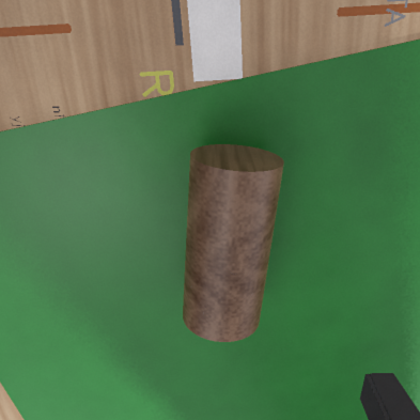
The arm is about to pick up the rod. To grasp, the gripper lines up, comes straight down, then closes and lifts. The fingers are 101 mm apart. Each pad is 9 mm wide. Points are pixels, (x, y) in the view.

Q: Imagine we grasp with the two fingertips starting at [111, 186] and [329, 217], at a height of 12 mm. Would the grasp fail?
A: No
